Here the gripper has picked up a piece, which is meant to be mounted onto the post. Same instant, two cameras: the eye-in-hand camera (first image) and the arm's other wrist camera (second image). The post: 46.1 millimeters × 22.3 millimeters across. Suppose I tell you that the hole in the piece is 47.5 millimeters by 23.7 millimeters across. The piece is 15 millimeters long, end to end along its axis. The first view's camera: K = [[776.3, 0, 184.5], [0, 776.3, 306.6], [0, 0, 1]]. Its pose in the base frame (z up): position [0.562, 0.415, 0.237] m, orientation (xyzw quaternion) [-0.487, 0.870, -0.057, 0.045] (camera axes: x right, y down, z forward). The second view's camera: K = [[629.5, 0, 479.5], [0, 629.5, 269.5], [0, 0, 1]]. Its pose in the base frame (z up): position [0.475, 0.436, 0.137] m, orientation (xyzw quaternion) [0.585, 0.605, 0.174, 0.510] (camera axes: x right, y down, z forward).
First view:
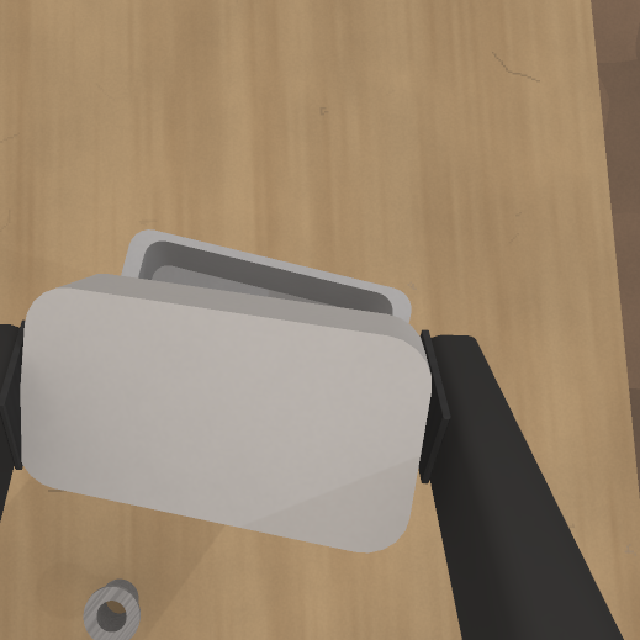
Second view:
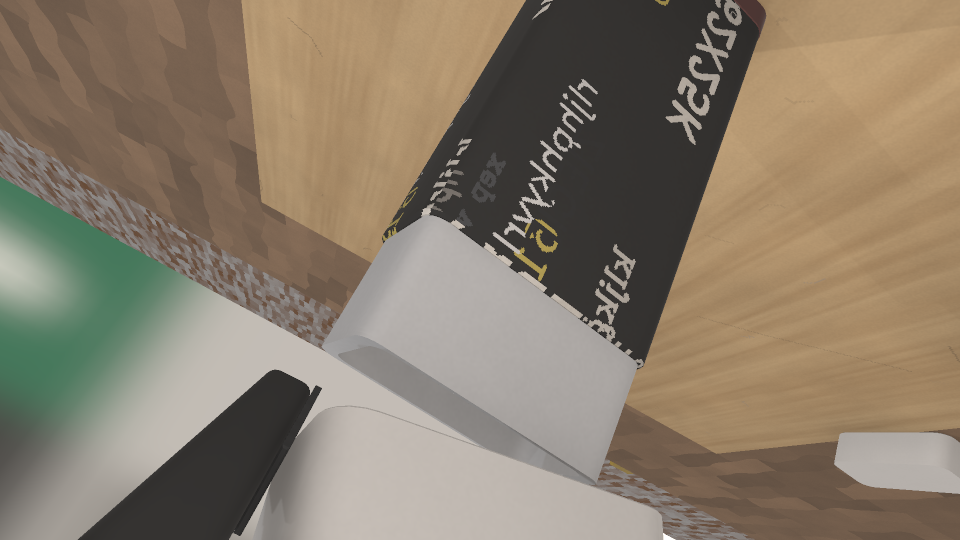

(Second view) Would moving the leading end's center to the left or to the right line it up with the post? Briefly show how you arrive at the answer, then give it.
Leading end at [472, 490], post at [457, 415]
Gap along the axis ≈ 10.4 mm
Pushed straight on, it lands at [501, 422]
Its miss has a component of 42.9 px to the right
Scale that way ≈ 6.54 px/mm
Offset = 42.9 / 6.54 = 6.6 mm
Final answer: Left
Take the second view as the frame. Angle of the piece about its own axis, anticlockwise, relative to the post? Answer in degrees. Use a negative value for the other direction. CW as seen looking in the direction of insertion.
+6
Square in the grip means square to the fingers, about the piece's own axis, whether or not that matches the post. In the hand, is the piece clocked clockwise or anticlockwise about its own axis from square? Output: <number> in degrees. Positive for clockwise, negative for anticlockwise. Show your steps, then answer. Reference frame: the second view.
Across its leading end, its midline runs from [298, 433] to [615, 536]
Square in the fingers, that would run from [293, 439] to [625, 533]
So it's rolled about 5° clockwise
Final answer: +5
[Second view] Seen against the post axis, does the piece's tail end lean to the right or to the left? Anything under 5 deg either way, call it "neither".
Right
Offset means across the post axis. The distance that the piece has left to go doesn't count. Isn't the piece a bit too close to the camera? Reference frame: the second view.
Yes
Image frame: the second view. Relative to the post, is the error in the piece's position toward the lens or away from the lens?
Toward the lens
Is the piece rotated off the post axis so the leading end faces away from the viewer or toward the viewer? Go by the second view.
Away
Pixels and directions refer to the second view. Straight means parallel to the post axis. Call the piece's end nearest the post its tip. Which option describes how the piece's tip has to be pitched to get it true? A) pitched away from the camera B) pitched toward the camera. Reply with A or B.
B
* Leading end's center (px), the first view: [231, 386]
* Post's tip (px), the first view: [257, 325]
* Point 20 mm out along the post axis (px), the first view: [267, 308]
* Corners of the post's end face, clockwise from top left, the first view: [134, 225], [415, 293], [385, 431], [98, 358]
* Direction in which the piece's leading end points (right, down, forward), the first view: [0.24, -0.16, 0.96]
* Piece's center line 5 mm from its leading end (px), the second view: [467, 526]
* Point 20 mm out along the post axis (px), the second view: [399, 538]
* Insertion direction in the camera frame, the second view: [0.41, -0.81, 0.42]
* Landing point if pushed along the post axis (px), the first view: [228, 388]
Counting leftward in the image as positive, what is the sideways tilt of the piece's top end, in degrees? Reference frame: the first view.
13°
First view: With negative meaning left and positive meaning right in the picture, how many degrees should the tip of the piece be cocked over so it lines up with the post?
-13°
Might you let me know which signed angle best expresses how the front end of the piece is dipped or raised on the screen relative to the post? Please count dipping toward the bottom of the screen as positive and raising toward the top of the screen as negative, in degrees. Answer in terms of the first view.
-17°
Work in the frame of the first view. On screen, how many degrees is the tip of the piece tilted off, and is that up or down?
17°, up
